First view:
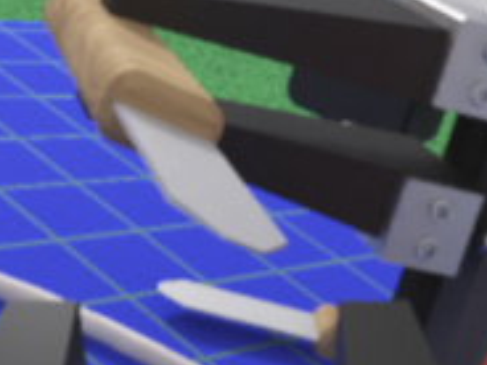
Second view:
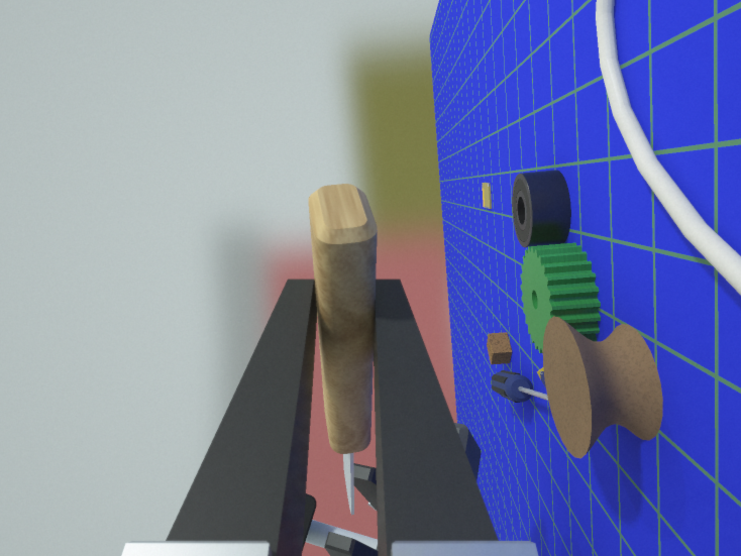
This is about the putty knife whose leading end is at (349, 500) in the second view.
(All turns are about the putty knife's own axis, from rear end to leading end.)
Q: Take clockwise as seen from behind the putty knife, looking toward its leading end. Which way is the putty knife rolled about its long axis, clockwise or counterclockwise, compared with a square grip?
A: counterclockwise

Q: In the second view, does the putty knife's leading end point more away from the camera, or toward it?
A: away

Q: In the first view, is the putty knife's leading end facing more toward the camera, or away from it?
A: toward
